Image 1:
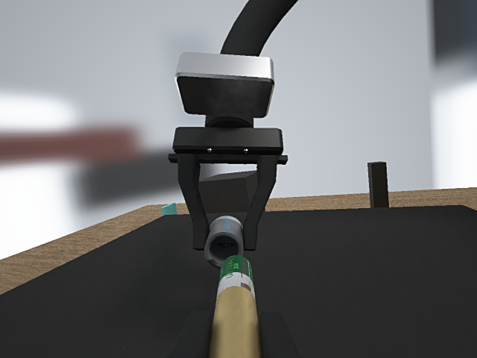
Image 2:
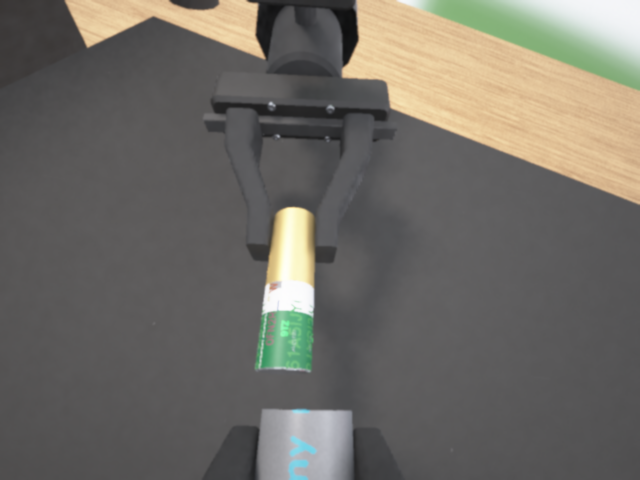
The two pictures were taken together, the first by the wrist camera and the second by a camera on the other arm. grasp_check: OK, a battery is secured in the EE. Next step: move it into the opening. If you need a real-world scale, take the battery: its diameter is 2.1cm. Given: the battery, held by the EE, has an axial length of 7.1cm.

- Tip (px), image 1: x=236, y=269
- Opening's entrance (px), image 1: x=223, y=251
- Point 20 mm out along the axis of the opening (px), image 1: x=221, y=265
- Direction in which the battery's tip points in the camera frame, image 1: [0.00, -0.10, 0.99]
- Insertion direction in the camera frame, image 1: [0.00, -0.10, 0.99]
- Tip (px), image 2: x=283, y=372
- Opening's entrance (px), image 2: x=307, y=409
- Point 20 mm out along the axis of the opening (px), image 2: x=309, y=345
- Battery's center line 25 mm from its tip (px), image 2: x=288, y=306
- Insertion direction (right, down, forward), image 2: [-0.01, 0.84, -0.54]
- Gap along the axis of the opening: 11.7 mm
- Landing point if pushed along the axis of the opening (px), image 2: x=280, y=409
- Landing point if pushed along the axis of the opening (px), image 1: x=236, y=260
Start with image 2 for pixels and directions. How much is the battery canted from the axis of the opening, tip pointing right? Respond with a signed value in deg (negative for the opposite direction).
0
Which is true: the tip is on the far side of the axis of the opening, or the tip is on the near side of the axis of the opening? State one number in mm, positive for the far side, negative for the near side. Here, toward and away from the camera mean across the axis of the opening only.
7.7
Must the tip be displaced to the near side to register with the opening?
Yes
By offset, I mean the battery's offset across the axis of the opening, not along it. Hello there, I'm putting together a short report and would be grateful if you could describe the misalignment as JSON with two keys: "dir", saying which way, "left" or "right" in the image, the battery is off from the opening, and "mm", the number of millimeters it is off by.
{"dir": "left", "mm": 9.1}
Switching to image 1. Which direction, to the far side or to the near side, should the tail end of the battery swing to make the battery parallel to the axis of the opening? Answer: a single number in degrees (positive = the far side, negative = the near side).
0
